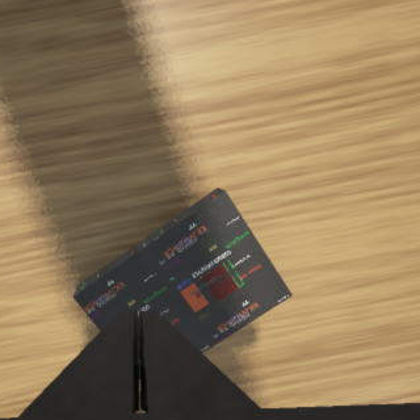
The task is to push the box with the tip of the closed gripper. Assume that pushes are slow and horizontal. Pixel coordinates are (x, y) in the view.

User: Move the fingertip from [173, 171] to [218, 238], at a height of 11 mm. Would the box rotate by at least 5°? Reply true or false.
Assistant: true
